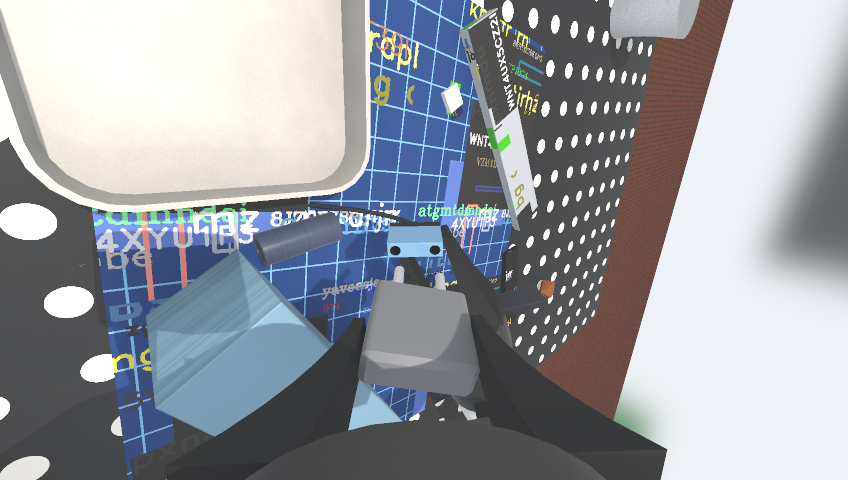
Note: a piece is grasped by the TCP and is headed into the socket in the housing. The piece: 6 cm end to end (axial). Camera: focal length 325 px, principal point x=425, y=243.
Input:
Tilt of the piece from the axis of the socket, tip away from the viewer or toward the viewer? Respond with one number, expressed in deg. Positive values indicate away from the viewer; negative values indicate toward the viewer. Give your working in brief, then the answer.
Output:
Tip at x=419, y=272
50 mm back along its center line: x=418, y=353
If it were straight, that would be at x=422, y=353
The difference has a component of 0.3 px toward the viewer
At about 2.25 px/mm, that's 0.3 / 2.25 = 0.1 mm
Its tail end leans asin(0.1 / 50) = 0° that way
Answer: 0
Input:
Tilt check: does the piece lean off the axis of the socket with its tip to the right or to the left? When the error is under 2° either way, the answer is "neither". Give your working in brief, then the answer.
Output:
Tip at x=419, y=272
50 mm back along its center line: x=418, y=353
If it were straight, that would be at x=422, y=353
The difference has a component of 3.2 px to the left
At about 3.04 px/mm, that's 3.2 / 3.04 = 1.1 mm
Its tail end leans asin(1.1 / 50) = 1° that way, so its tip points to the right
Answer: neither
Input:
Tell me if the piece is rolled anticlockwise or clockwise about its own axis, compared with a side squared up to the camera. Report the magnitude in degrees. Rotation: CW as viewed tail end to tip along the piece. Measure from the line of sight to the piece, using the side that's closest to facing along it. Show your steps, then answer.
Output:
Across its tip, its midline runs from x=395, y=268 to x=444, y=277
Square to the camera, that would run from x=394, y=272 to x=444, y=273
So it's rolled about 11° clockwise
Answer: clockwise, 11°
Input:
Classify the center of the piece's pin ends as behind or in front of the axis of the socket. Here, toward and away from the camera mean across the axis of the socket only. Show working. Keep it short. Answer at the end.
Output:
Tip at x=419, y=272, socket at x=415, y=250
Gap along the axis ≈ 8.4 mm
Pushed straight in, it lands at x=419, y=263
Its miss has a component of 13.4 px away from the viewer
Scale that way ≈ 1.81 px/mm
Offset = 13.4 / 1.81 = 7.4 mm
Answer: behind
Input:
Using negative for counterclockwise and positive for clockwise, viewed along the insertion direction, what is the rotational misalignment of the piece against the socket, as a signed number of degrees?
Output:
+12°
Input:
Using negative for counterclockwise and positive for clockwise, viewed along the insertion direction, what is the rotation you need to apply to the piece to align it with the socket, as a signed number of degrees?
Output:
-12°
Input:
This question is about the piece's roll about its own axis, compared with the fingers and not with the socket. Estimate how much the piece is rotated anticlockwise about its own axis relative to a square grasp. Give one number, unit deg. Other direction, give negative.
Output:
-12
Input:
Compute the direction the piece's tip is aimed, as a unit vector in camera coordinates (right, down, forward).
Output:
[-0.01, -0.45, 0.89]
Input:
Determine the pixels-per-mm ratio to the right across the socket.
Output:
2.1
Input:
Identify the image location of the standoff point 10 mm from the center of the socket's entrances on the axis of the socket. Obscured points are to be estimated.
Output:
x=415, y=260
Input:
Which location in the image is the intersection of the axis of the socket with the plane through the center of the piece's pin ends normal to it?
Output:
x=415, y=259
